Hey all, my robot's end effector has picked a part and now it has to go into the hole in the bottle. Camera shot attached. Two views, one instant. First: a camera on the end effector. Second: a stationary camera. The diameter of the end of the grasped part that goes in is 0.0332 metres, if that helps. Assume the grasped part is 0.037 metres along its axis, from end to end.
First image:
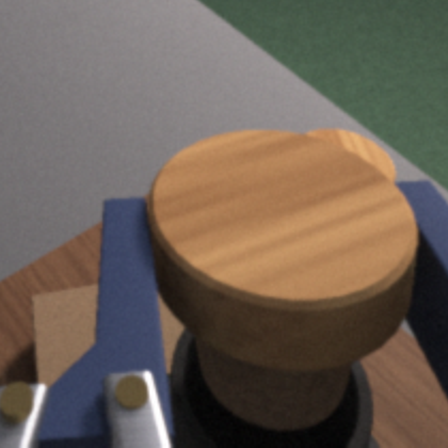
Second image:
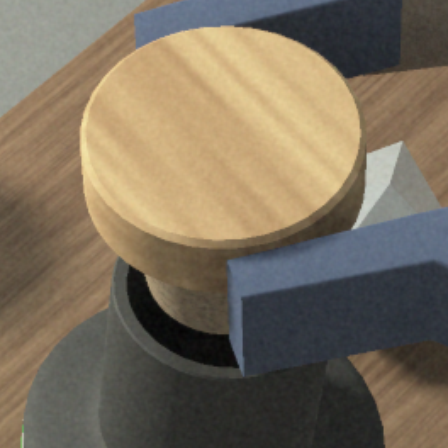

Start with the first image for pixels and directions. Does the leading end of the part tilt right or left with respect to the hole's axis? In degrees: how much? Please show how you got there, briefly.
Leading end at (271, 360)
30 mm back along its center line: (275, 233)
If it were straight, that would be at (283, 249)
The difference has a component of 9.1 px left
At about 5.8 px/mm, that's 9.1 / 5.8 = 1.6 mm
Its top leans asin(1.6 / 30) = 3° that way, so its leading end points right
Answer: 3° right
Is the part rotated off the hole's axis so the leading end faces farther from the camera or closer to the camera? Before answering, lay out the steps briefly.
If it were straight, the part would be seen about 35° from end-on
It's seen about 42° from end-on
Its top leans 42 - 35 = 7° farther from the camera, so its leading end points closer to the camera
Answer: closer
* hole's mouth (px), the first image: (269, 379)
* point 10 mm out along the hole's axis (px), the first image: (273, 346)
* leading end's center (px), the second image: (227, 267)
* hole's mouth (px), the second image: (224, 288)
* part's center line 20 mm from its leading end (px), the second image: (224, 195)
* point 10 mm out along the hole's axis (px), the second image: (230, 251)
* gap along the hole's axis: 5.7 mm
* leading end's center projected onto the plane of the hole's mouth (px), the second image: (224, 288)
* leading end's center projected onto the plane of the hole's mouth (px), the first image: (269, 378)
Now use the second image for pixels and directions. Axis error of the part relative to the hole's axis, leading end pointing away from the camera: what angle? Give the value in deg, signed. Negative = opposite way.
+3
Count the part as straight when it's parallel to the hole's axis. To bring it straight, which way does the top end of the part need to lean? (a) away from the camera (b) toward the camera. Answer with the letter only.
a
